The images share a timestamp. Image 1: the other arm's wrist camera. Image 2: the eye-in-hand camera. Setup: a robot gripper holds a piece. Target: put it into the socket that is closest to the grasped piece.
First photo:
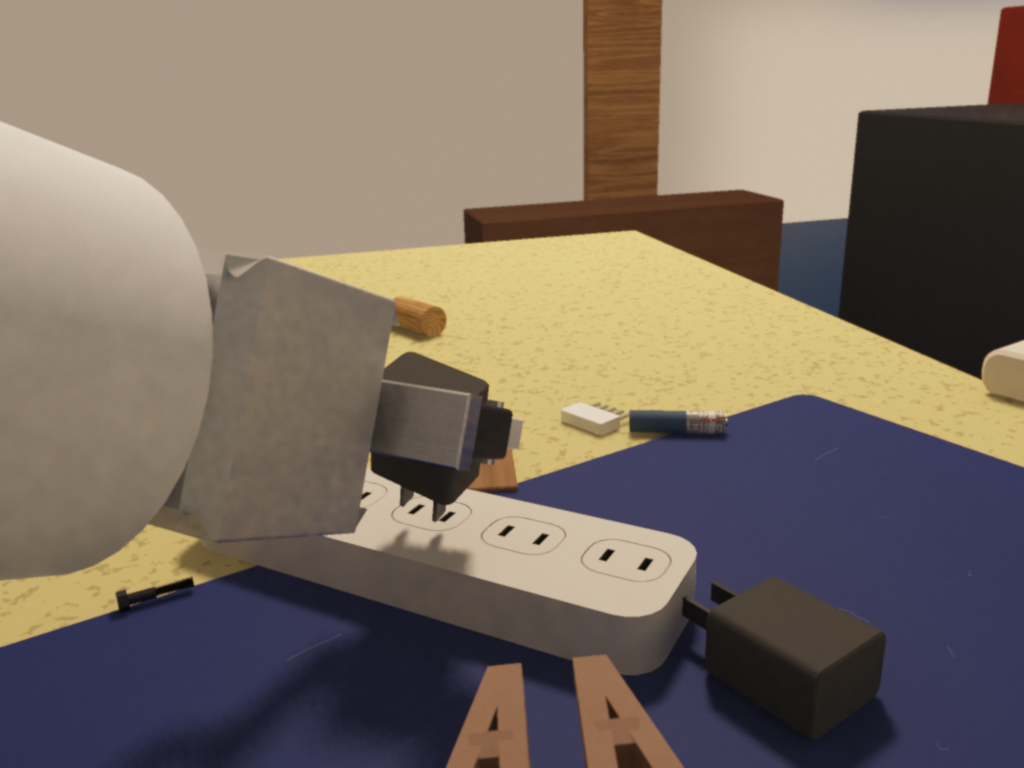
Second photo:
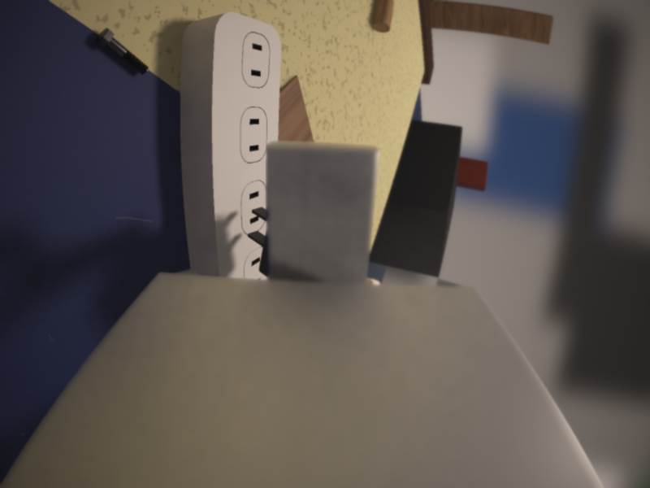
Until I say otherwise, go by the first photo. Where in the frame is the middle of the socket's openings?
(431, 512)
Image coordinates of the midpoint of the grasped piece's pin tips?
(422, 509)
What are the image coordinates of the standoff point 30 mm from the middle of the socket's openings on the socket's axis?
(426, 433)
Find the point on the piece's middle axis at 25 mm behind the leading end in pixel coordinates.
(426, 451)
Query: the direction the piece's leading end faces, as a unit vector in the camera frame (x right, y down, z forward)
[-0.11, 0.81, 0.57]
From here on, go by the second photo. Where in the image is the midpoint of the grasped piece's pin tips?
(253, 221)
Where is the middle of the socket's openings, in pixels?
(254, 207)
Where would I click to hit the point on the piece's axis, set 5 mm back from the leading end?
(261, 226)
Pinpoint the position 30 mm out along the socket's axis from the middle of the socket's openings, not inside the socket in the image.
(307, 217)
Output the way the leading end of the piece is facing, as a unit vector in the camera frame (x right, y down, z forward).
[-0.78, -0.47, 0.41]
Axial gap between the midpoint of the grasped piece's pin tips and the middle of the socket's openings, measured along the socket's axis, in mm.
7 mm
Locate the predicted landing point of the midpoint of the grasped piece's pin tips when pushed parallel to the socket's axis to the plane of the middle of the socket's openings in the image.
(242, 218)
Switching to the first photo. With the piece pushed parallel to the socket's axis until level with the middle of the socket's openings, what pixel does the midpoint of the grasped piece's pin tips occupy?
(423, 527)
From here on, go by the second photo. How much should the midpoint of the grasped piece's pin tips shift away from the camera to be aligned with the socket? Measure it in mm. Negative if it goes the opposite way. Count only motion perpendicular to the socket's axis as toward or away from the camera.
8
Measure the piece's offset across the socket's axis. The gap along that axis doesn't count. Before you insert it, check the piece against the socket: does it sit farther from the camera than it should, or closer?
Closer
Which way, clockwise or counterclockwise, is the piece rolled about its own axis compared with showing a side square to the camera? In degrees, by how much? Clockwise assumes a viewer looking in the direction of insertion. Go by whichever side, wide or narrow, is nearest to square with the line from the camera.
35 degrees counterclockwise
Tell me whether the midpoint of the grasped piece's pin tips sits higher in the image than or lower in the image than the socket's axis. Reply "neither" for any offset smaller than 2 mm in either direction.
Lower
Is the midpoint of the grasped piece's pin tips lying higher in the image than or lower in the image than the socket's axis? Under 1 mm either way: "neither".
Lower
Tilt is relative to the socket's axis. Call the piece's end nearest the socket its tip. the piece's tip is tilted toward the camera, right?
no
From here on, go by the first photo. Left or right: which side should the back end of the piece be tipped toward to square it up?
Left
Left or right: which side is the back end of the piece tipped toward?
Right
